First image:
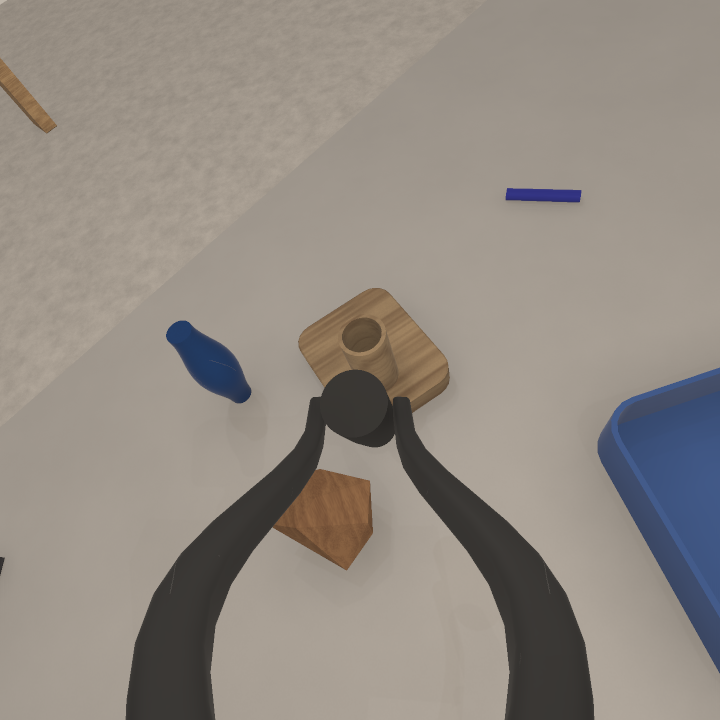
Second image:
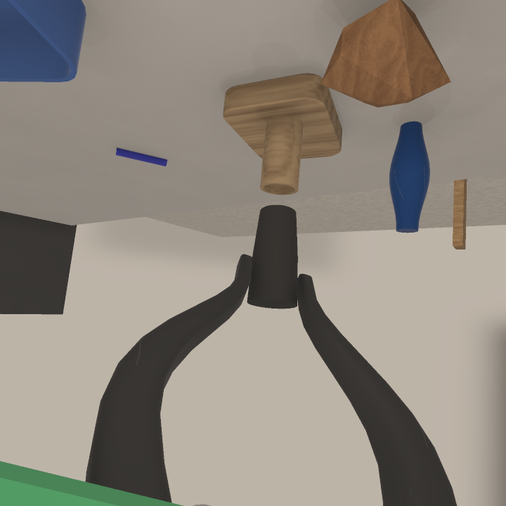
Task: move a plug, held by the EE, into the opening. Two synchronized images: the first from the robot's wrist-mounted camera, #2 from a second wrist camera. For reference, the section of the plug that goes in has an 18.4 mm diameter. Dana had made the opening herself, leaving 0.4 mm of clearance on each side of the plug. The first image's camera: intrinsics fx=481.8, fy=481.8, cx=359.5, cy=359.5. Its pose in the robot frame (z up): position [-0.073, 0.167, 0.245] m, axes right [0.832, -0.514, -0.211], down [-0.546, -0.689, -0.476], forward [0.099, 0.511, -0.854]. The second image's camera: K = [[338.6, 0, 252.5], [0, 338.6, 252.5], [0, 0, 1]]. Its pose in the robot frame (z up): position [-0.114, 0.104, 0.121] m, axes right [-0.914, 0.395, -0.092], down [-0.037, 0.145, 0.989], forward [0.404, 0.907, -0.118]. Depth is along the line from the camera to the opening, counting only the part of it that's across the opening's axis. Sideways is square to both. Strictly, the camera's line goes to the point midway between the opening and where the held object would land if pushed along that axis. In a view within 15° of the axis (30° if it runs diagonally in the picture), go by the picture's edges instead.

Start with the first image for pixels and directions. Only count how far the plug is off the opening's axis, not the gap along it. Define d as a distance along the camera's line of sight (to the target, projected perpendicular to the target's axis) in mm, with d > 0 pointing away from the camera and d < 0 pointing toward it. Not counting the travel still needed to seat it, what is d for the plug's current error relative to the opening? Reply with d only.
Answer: -58.0

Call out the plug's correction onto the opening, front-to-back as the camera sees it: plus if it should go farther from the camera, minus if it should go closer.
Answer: +58.0 mm

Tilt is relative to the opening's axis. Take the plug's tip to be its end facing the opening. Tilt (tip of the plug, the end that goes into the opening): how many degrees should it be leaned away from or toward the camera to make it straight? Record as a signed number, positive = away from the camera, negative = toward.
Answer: -11.3°

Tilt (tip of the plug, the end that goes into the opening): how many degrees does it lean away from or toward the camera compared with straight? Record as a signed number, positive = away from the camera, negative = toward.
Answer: 11.3°
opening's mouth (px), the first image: [361, 334]
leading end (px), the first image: [374, 425]
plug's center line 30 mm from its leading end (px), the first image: [359, 409]
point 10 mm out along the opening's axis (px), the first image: [357, 323]
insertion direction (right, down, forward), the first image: [0.21, 0.48, 0.85]
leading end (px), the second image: [278, 213]
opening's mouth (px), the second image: [278, 189]
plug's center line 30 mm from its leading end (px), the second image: [273, 281]
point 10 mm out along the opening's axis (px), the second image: [277, 205]
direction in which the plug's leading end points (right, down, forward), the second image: [0.08, -0.95, 0.31]
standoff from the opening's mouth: 29.3 mm
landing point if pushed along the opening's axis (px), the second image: [283, 147]
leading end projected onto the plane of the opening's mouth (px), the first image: [388, 451]
